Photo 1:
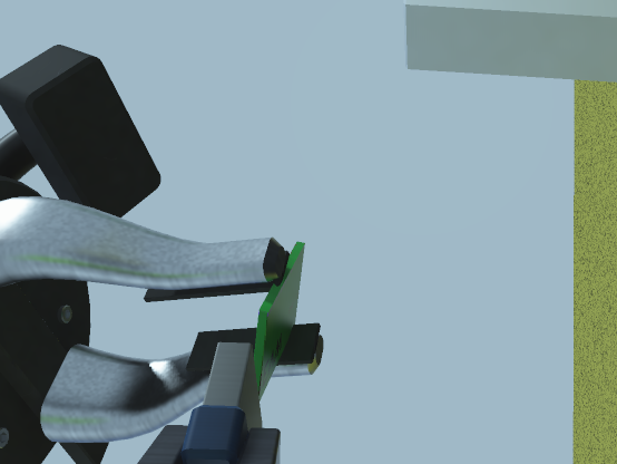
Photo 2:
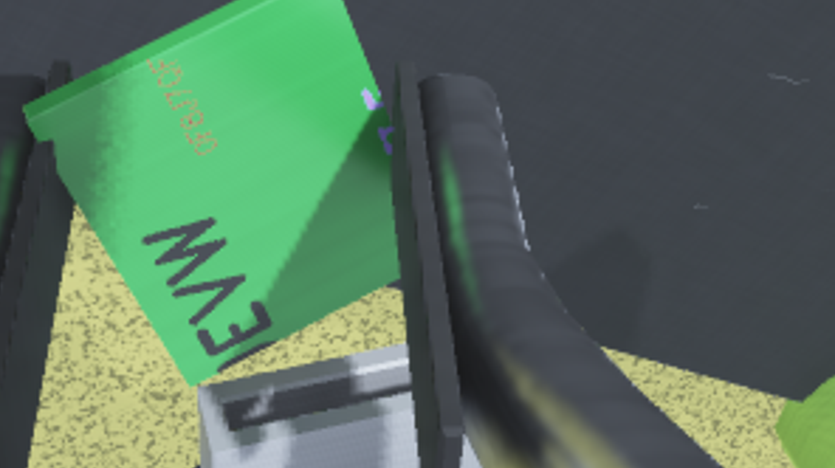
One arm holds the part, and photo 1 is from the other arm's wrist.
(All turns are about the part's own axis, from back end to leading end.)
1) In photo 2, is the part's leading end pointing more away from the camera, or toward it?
away
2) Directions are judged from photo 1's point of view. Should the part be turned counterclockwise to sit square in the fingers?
yes
